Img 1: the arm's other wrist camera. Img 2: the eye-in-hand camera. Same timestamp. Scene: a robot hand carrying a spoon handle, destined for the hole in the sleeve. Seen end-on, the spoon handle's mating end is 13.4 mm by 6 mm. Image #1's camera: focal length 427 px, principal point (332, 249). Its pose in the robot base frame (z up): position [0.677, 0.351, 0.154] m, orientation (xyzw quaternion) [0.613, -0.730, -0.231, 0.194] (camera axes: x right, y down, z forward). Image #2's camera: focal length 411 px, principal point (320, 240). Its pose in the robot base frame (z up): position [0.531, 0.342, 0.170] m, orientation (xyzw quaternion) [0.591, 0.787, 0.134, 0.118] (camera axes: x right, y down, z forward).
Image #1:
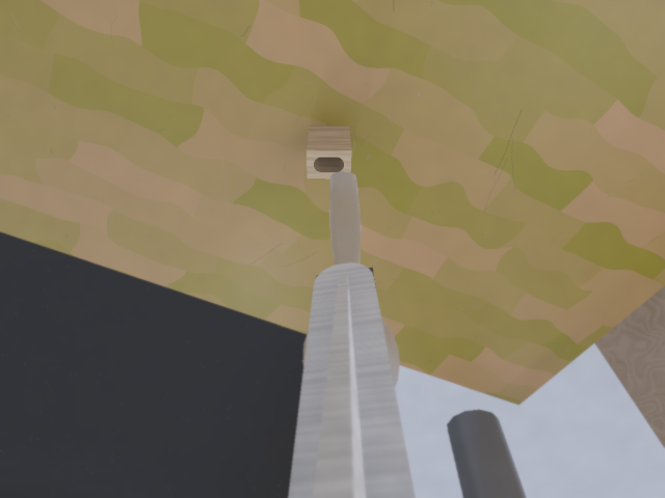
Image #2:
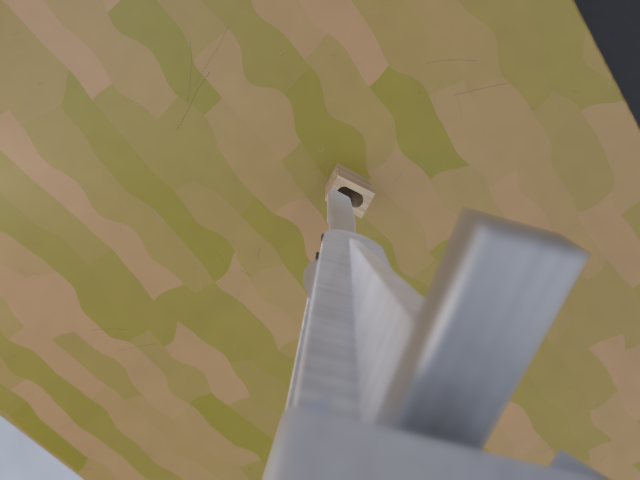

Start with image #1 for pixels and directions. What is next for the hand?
Move the spoon handle 0.73 cm to the left. Then guide it straight in.
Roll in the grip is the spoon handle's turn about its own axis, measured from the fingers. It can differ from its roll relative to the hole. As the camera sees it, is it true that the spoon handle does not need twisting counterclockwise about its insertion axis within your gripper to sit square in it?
No
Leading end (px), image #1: (343, 175)
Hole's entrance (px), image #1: (328, 164)
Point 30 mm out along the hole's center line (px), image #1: (328, 191)
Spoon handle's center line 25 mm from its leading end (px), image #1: (344, 199)
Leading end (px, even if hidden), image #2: (338, 196)
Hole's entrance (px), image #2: (349, 197)
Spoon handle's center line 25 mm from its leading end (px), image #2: (340, 208)
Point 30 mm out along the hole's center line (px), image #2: (352, 212)
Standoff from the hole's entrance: 1.20 cm
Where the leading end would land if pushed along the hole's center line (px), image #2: (338, 191)
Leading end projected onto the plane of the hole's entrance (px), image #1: (342, 165)
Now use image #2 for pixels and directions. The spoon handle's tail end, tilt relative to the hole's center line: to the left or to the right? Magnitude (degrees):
Right, 0.4°
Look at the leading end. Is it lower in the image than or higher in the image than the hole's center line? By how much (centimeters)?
Higher, 0.35 cm
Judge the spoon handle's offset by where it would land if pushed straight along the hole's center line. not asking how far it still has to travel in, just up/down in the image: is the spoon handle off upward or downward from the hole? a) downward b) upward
b
